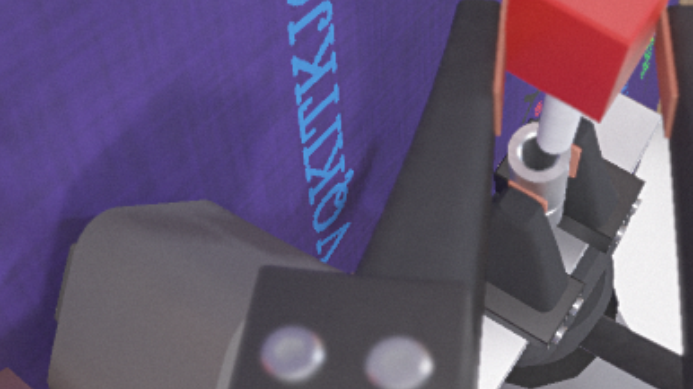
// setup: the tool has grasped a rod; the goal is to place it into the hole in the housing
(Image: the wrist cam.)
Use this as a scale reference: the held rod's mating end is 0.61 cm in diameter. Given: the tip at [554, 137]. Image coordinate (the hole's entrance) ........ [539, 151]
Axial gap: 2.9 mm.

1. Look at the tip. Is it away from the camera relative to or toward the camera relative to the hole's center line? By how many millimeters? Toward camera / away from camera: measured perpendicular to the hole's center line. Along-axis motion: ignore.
away, 1.9 mm

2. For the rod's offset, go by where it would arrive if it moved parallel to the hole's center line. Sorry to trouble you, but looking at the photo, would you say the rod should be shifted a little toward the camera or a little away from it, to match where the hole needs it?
toward

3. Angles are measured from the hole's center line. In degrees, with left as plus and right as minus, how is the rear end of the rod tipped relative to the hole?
-4°

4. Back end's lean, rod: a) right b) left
a

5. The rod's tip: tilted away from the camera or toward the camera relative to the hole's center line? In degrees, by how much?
toward, 4°

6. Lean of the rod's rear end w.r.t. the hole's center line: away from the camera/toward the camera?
away

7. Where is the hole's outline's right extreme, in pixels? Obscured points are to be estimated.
[558, 152]

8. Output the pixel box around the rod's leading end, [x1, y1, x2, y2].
[536, 120, 572, 153]

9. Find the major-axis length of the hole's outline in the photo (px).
38 px

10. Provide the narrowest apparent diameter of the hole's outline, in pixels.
35 px

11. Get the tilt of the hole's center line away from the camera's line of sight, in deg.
17°

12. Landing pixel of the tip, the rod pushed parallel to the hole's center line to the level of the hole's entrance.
[554, 142]
